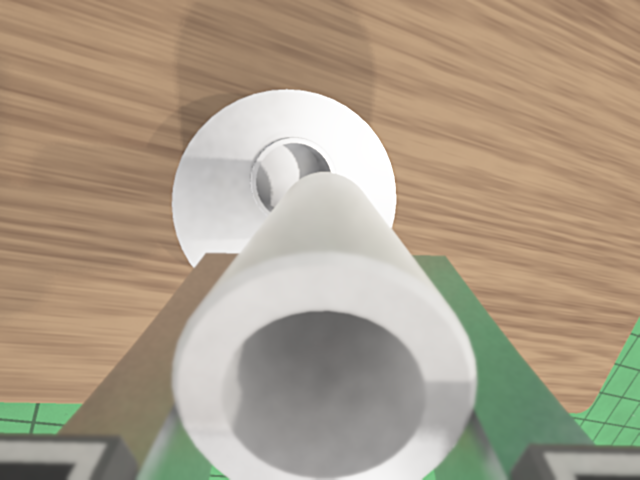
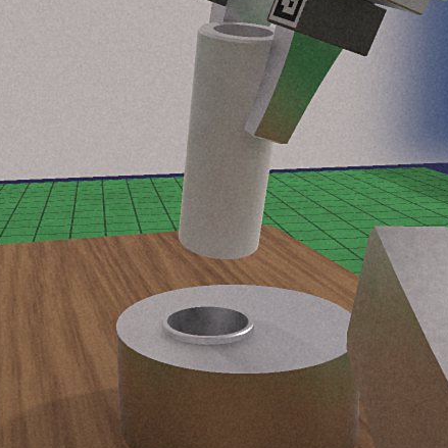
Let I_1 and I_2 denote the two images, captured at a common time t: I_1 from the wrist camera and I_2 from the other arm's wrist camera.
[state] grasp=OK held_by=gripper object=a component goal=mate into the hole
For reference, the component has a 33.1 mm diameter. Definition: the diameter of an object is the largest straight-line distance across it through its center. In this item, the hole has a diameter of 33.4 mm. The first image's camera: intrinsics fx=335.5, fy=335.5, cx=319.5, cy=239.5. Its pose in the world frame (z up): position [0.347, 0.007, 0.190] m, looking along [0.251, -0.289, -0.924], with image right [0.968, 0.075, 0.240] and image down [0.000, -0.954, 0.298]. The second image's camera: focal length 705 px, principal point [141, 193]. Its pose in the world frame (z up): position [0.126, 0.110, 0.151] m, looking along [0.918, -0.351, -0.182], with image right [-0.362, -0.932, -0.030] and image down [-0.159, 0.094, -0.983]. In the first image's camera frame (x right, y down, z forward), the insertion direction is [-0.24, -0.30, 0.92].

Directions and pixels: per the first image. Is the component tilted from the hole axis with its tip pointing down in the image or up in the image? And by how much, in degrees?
1 degree down

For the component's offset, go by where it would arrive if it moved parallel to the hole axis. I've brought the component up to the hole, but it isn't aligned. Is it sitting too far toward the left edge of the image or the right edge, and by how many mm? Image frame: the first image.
The right edge, 4.9 mm

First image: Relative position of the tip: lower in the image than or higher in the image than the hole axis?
Lower

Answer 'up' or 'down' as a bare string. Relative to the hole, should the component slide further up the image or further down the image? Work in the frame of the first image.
up

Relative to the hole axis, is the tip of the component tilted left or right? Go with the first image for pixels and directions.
Right

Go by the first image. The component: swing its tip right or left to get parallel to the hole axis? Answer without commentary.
Left
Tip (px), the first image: [325, 219]
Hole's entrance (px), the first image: [295, 182]
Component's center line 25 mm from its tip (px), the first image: [325, 239]
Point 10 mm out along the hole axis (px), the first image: [299, 186]
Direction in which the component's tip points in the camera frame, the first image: [0.02, -0.28, 0.96]
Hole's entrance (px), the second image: [207, 320]
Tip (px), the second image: [218, 239]
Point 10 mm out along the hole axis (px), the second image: [207, 297]
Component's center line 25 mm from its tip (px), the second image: [224, 184]
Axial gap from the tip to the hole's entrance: 32.1 mm
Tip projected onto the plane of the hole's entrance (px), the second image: [219, 313]
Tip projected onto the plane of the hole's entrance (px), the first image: [306, 201]
